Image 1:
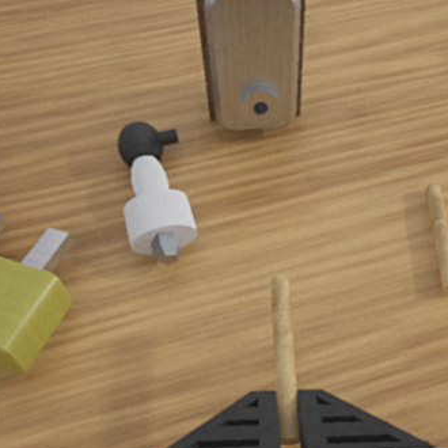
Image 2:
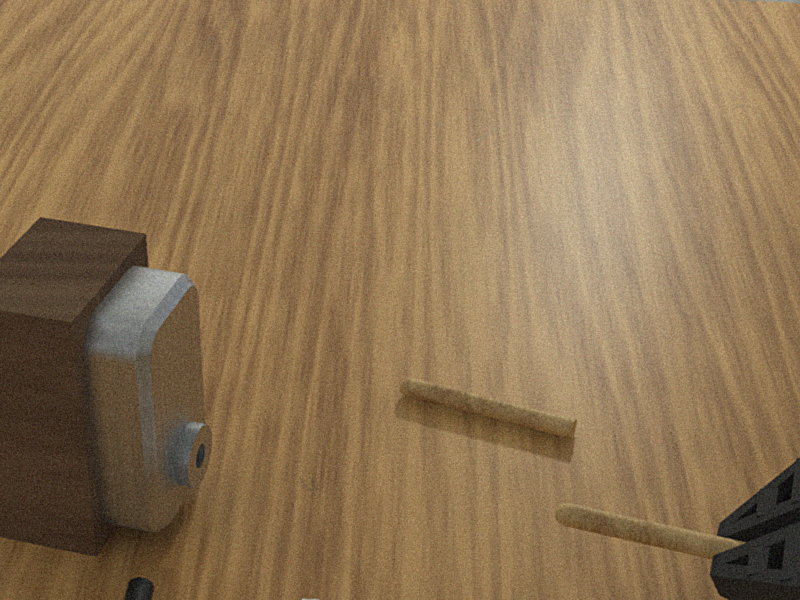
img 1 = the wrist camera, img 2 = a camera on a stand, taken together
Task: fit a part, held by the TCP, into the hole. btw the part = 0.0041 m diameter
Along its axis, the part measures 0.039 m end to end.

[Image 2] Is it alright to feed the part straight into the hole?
No. Tilt the part's rear end 2.0 deg toward the top of the picture, pivoting on its tip. Shift the part 2 mm toward the bottom of the picture and 2 mm away from the viewer. Then guide it straight in.
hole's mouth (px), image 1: (260, 108)
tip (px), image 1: (278, 275)
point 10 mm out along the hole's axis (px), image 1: (262, 128)
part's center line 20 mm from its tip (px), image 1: (283, 353)
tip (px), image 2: (555, 512)
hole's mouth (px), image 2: (200, 455)
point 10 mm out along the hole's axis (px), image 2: (250, 465)
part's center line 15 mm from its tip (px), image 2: (638, 530)
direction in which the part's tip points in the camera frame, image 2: [-0.96, -0.19, 0.22]
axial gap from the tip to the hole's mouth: 67 mm
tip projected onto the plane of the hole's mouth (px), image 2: (199, 445)
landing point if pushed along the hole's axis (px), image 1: (260, 101)
